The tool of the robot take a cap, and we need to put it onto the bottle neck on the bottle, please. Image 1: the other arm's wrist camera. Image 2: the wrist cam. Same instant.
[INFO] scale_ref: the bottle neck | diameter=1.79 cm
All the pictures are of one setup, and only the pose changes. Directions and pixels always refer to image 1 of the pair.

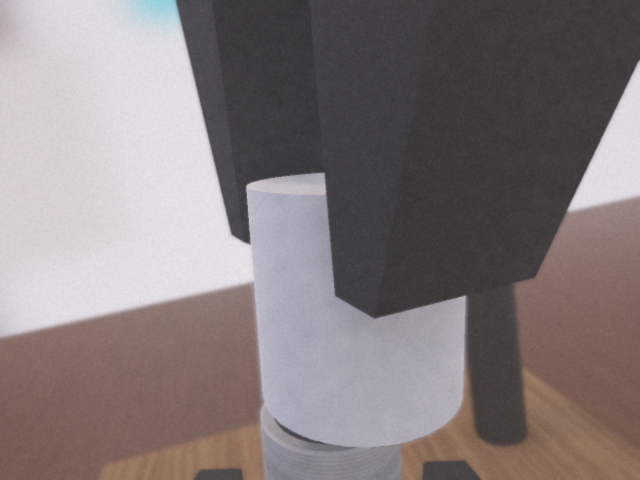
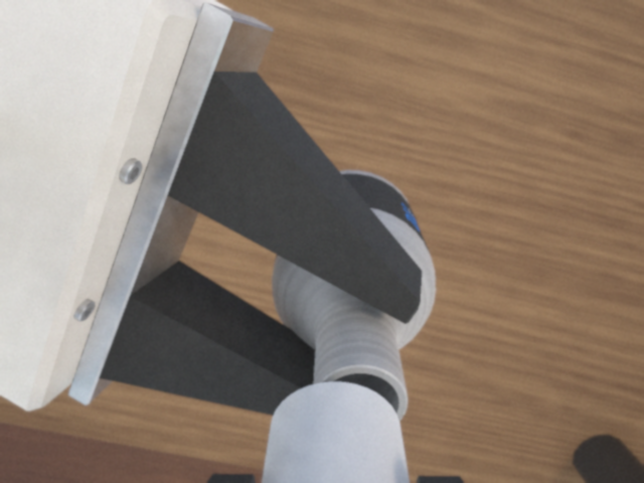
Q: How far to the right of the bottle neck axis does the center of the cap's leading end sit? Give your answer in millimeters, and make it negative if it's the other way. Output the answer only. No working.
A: +4
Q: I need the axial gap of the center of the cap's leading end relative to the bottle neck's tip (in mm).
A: 5

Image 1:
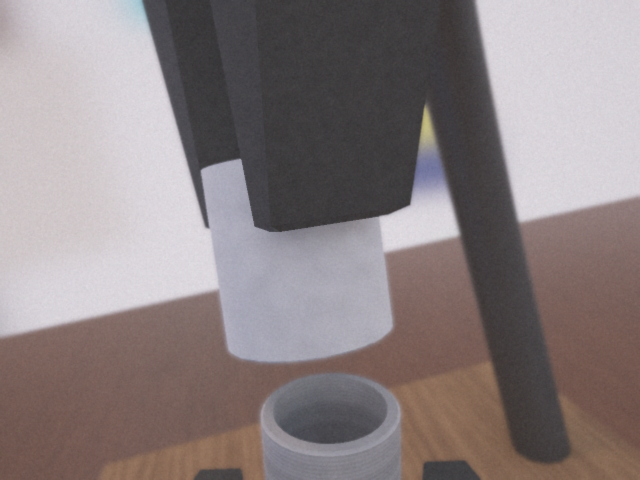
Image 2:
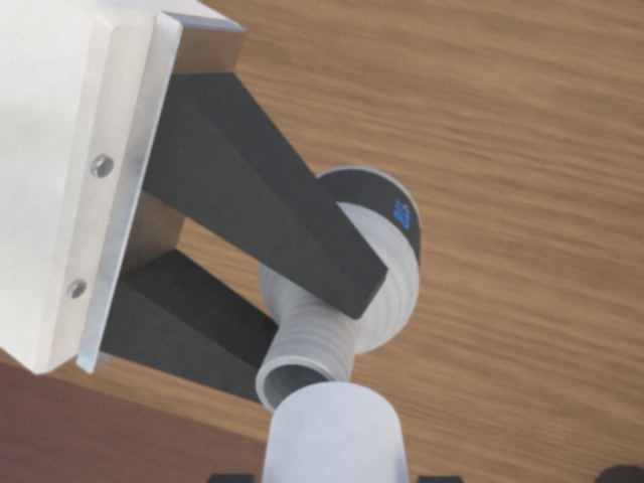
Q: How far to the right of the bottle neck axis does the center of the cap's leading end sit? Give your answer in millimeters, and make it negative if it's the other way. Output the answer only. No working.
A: -2
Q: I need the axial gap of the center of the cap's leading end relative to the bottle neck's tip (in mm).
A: 7

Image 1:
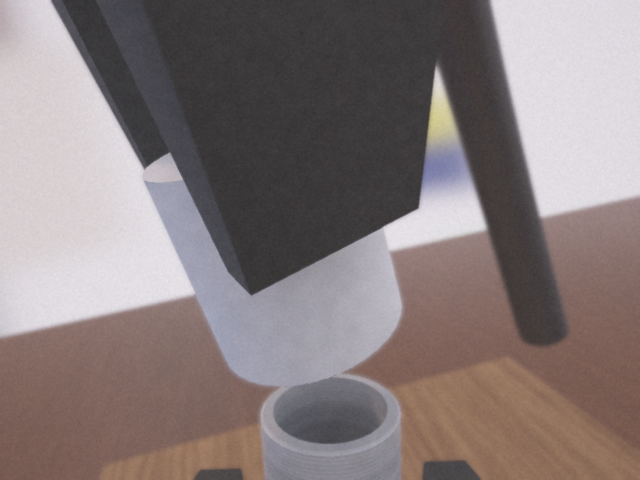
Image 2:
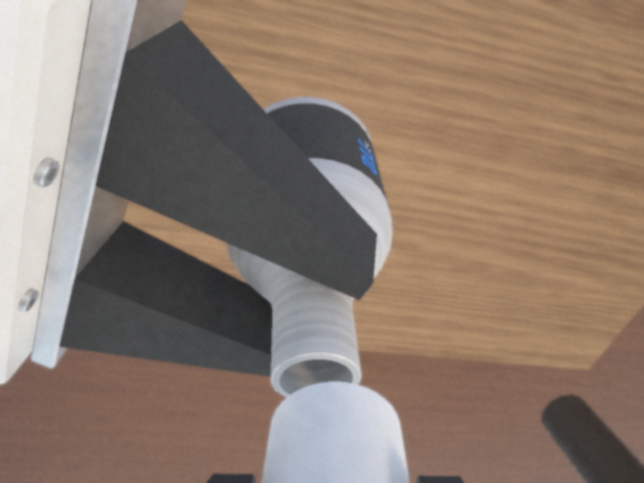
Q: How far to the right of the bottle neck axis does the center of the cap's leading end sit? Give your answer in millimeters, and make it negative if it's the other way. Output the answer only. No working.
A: -2
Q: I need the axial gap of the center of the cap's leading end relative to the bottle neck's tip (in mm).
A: 11

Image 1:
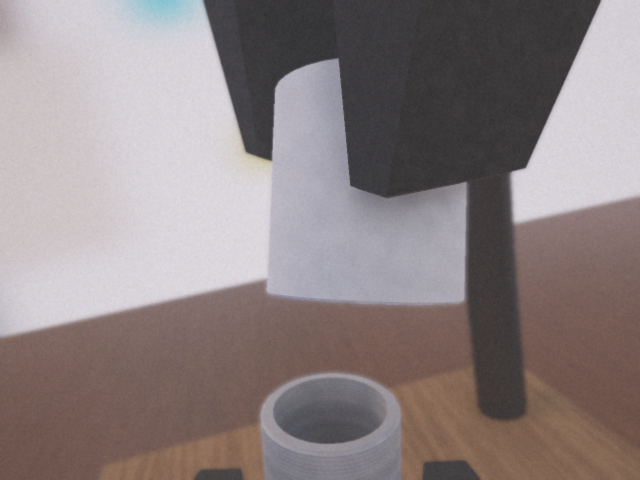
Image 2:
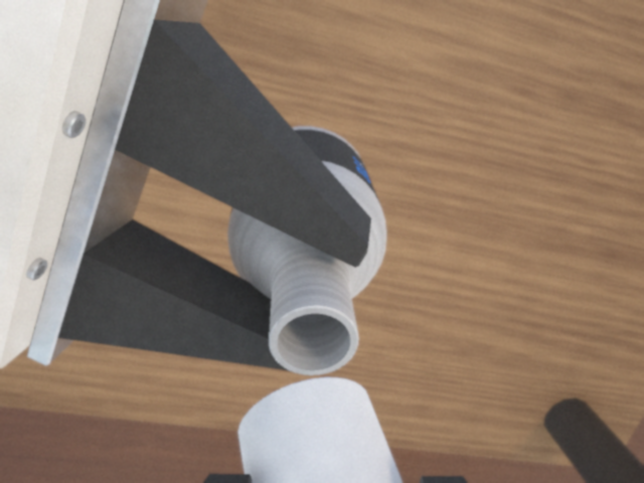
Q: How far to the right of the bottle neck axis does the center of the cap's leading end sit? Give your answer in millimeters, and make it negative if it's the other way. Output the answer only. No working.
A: +5
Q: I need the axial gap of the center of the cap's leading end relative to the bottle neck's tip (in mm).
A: 15
